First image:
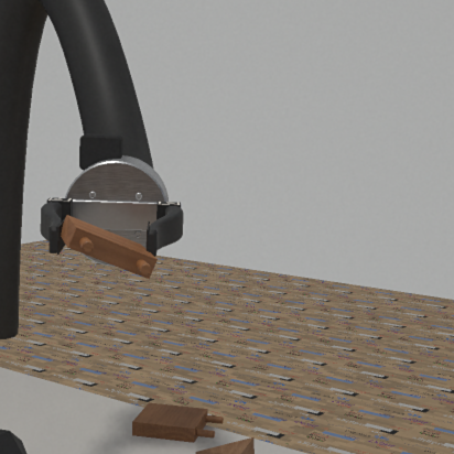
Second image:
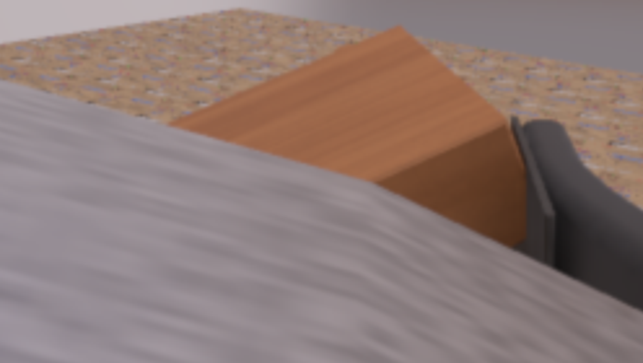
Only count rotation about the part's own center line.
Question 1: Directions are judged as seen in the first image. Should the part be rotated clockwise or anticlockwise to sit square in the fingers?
Anticlockwise

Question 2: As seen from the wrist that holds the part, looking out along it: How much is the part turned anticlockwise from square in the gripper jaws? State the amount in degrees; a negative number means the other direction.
21
